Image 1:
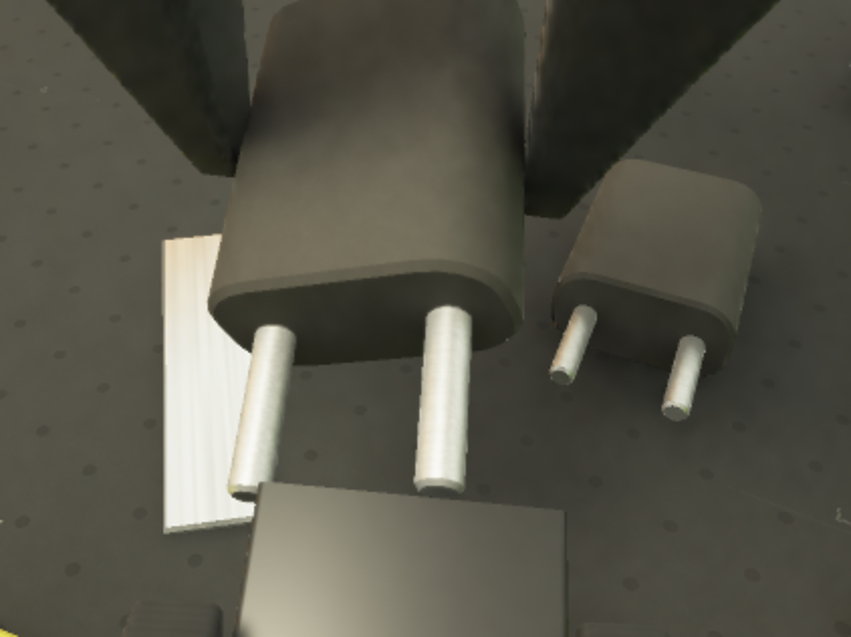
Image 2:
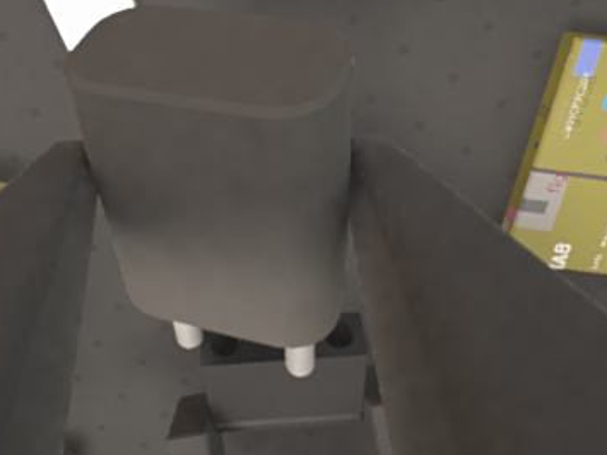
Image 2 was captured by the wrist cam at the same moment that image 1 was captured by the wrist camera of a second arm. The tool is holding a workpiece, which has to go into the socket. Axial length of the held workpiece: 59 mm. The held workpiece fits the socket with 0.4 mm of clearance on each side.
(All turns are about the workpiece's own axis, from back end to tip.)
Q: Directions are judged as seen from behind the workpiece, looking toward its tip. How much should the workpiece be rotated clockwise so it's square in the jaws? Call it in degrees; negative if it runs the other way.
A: -20

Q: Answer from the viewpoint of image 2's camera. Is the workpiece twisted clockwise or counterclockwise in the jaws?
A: Clockwise

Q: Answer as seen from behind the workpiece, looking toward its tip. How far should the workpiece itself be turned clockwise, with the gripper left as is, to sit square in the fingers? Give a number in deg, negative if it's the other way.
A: -20
